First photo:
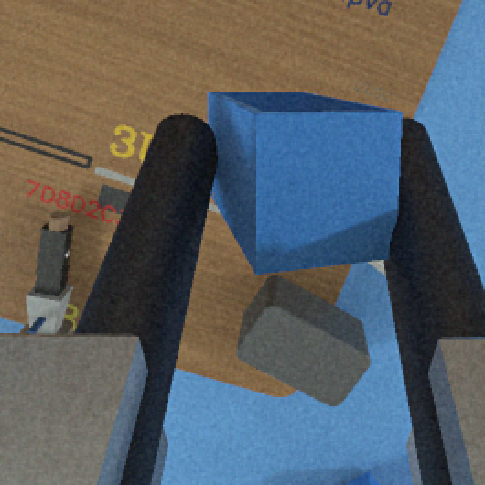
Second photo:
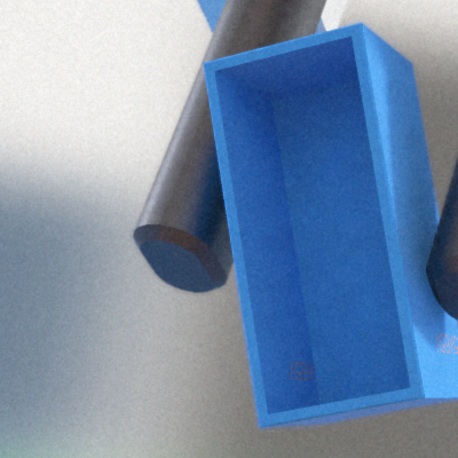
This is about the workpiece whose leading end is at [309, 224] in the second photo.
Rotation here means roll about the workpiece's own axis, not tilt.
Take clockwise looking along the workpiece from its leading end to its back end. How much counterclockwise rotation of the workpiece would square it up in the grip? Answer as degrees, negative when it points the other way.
-17
